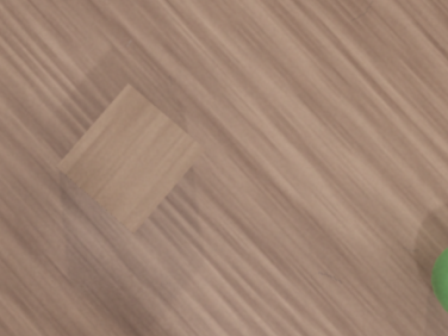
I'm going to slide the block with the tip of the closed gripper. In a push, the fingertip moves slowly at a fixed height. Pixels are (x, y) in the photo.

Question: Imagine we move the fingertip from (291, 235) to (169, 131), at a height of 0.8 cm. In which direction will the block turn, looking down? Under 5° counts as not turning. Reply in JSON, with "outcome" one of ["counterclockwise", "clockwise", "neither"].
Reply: {"outcome": "counterclockwise"}
